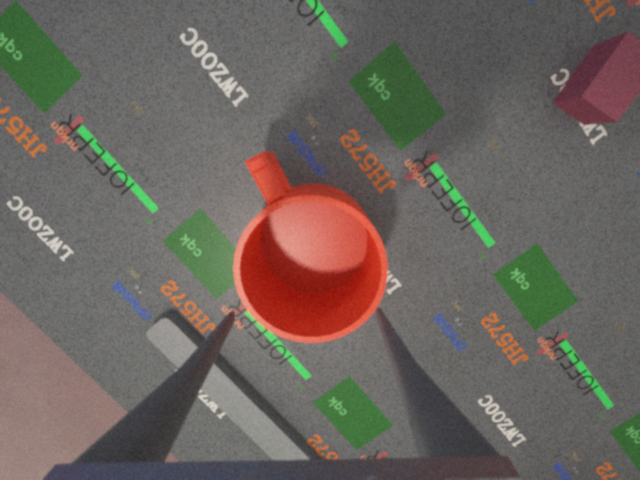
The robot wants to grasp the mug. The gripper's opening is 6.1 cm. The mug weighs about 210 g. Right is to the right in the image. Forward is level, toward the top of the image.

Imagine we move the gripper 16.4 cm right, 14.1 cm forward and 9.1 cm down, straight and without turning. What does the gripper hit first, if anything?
Nothing

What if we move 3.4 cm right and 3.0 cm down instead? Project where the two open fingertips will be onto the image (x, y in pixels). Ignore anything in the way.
(315, 291) and (435, 288)

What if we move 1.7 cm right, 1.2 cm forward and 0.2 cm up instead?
(273, 290) and (419, 287)

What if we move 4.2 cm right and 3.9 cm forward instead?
(332, 227) and (482, 223)

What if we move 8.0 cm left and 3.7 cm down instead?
(101, 285) and (215, 282)
